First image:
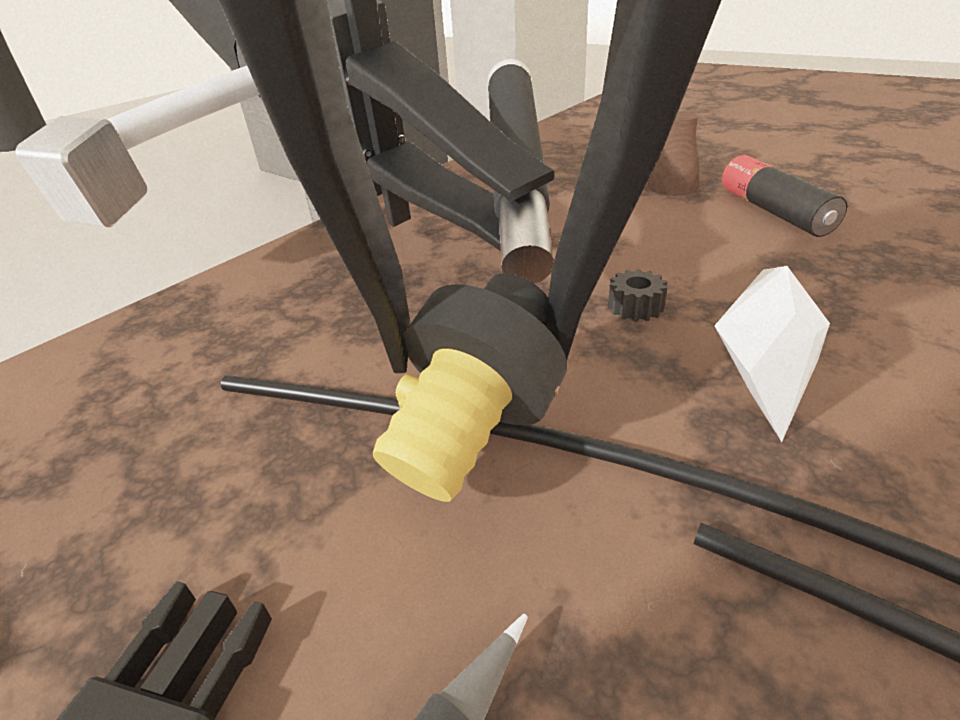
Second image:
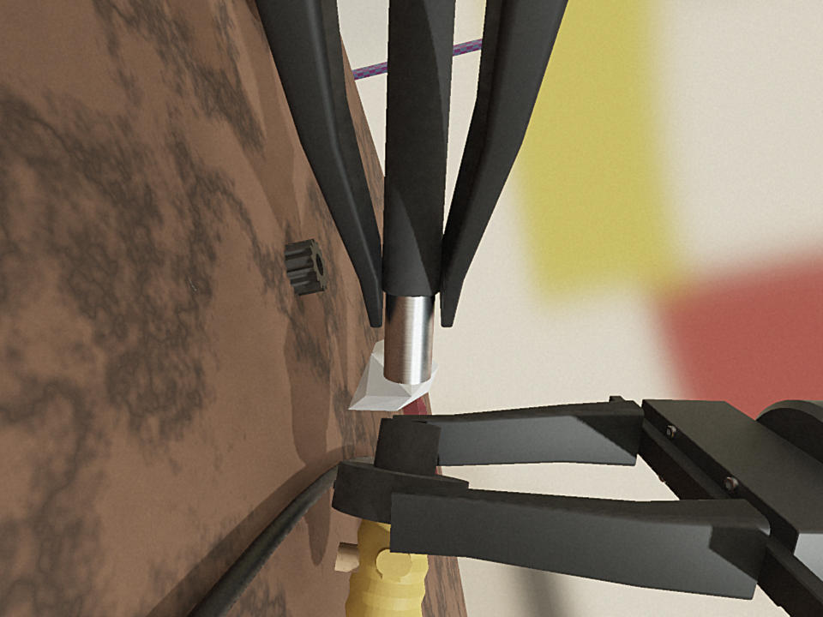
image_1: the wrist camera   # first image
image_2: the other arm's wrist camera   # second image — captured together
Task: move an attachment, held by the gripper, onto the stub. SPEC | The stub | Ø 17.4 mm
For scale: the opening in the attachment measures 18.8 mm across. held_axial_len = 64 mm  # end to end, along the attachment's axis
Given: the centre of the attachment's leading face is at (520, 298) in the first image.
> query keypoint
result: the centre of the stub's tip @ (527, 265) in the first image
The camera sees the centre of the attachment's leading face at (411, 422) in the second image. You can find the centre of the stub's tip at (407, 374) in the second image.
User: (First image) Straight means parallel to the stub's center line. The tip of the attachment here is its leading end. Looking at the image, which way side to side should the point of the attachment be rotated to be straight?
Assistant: Left

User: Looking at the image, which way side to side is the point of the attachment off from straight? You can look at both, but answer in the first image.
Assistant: Right

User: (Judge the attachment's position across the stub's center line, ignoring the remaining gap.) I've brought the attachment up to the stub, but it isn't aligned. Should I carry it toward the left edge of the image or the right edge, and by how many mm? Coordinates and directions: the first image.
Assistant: The right edge, 3.4 mm

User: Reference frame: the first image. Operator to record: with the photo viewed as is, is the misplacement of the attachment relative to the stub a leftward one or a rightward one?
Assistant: Leftward

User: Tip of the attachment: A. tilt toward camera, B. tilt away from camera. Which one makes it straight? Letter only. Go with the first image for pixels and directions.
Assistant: B

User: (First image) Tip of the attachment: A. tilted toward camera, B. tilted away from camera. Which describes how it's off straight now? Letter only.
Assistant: A

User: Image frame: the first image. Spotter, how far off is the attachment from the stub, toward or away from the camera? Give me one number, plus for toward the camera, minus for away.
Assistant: +2.4 mm

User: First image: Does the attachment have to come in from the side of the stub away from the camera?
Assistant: No

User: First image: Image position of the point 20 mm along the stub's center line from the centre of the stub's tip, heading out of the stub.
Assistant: (532, 309)

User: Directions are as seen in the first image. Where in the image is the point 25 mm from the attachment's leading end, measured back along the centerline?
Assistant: (482, 360)

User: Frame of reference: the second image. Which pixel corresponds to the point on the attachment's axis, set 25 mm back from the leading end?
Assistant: (400, 495)

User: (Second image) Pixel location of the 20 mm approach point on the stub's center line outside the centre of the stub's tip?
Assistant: (405, 425)

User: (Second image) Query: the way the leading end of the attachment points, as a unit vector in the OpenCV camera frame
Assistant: [0.15, -0.95, 0.27]

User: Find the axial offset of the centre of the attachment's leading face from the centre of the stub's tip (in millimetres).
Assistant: 16.9

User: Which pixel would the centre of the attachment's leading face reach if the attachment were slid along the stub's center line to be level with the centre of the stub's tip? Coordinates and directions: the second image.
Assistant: (413, 378)

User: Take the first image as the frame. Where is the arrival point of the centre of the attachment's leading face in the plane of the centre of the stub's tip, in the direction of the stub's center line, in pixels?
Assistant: (517, 261)

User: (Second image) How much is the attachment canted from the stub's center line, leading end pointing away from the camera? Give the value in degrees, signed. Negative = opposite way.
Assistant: +30

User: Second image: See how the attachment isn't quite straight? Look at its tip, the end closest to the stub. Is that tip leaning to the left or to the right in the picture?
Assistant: Right
